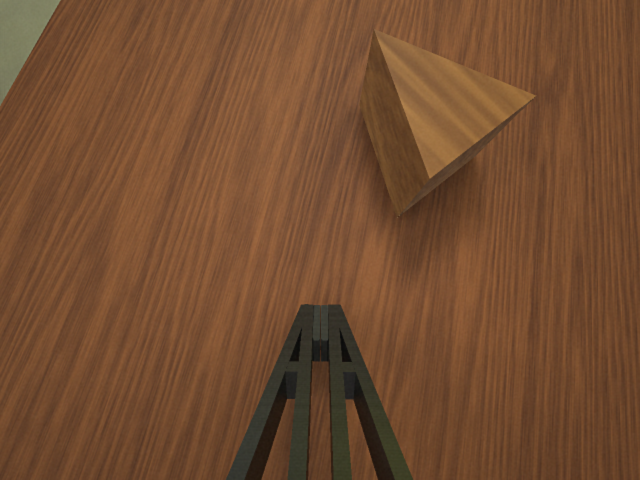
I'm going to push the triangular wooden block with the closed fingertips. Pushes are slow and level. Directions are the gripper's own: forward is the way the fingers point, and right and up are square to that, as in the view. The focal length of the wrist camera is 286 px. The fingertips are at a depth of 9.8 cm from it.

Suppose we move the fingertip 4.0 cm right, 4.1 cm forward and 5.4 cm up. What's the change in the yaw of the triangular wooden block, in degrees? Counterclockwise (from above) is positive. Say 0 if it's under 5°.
46

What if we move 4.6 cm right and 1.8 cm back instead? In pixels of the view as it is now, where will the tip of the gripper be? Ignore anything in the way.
[482, 355]

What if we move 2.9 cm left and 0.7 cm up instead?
[233, 297]
